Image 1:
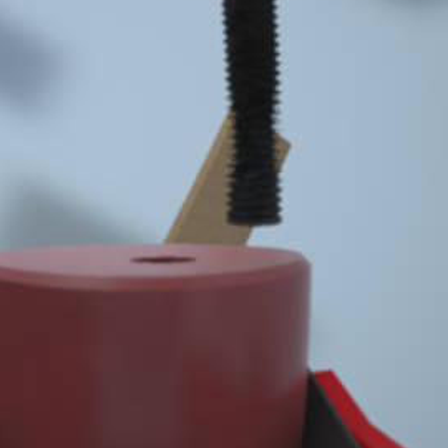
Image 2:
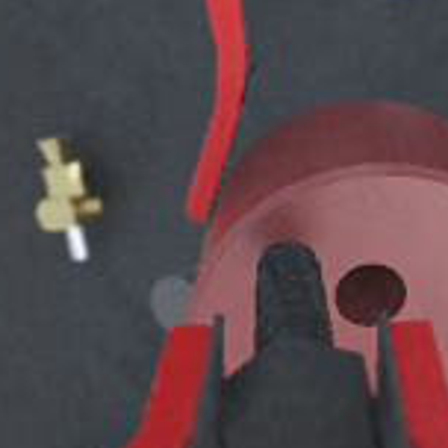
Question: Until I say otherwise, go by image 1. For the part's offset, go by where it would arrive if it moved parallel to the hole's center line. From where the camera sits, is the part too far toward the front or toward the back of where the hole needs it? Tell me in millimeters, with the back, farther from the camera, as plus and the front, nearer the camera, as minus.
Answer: -1.5 mm
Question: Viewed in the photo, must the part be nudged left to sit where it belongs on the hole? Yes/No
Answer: Yes
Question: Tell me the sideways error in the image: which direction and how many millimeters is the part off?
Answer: Right, 12.4 mm
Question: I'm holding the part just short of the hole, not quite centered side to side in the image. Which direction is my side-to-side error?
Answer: Rightward.
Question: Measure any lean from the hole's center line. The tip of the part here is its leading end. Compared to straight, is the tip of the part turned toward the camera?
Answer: No
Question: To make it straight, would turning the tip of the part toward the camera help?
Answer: Yes
